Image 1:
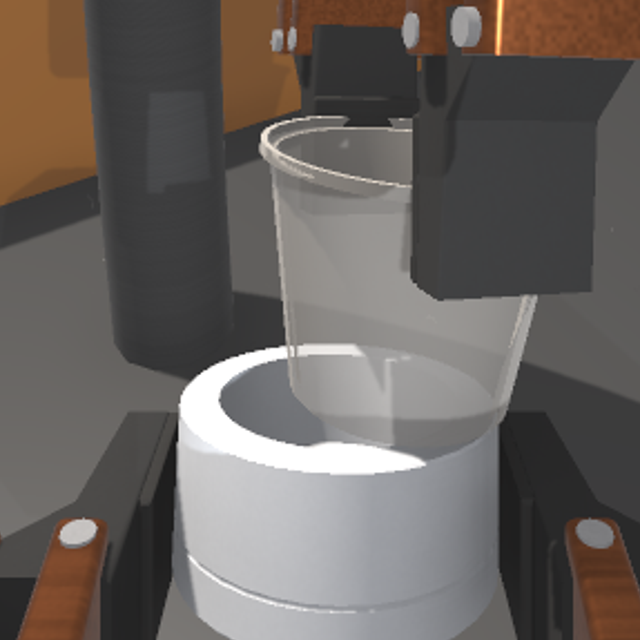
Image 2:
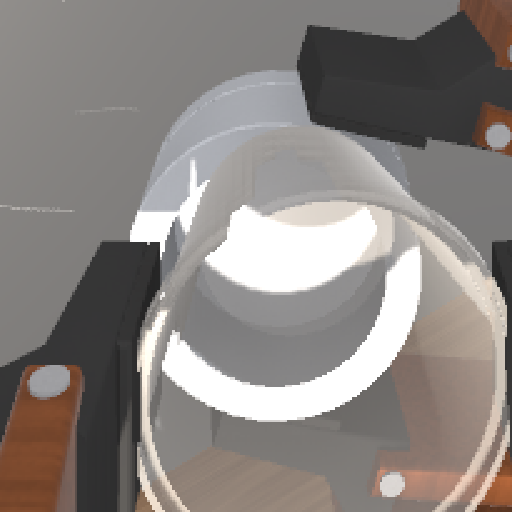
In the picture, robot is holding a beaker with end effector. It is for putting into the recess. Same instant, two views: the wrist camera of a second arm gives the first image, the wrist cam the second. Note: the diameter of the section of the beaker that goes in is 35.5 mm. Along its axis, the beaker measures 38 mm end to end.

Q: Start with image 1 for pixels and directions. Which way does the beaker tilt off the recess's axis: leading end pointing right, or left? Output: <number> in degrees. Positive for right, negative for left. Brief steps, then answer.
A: Leading end at (397, 383)
20 mm back along its center line: (407, 260)
If it were straight, that would be at (398, 255)
The difference has a component of 8.2 px right
At about 6.04 px/mm, that's 8.2 / 6.04 = 1.4 mm
Its tail end leans asin(1.4 / 20) = 4° that way, so its leading end points left
=> -4
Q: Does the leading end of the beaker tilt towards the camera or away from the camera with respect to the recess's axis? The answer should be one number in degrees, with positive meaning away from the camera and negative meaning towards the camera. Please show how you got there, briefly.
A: Leading end at (397, 383)
20 mm back along its center line: (407, 260)
If it were straight, that would be at (398, 255)
The difference has a component of 3.3 px towards the camera
At about 1.4 px/mm, that's 3.3 / 1.4 = 2.4 mm
Its tail end leans asin(2.4 / 20) = 7° that way, so its leading end points away from the camera
=> 7
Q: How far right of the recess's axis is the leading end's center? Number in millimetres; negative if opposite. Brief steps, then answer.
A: Leading end at (397, 383), recess at (338, 395)
Gap along the axis ≈ 2.6 mm
Pushed straight in, it lands at (396, 400)
Its miss has a component of 58.4 px right
Scale that way ≈ 6.1 px/mm
Offset = 58.4 / 6.1 = 9.6 mm
=> 9.6
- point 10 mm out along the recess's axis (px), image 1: (340, 331)
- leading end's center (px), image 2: (296, 231)
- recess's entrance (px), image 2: (273, 273)
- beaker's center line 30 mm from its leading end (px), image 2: (319, 348)
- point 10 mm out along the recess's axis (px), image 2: (270, 311)
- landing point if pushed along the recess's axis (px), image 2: (296, 222)
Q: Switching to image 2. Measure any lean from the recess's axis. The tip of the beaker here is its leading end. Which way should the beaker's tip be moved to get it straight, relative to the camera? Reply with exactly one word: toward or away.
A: toward
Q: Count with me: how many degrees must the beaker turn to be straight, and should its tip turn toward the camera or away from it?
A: 2 degrees, toward the camera.
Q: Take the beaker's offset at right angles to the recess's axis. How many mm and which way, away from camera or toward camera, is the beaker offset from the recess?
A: 9.0 mm toward the camera.
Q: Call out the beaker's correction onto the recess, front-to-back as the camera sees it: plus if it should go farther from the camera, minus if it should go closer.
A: +9.0 mm
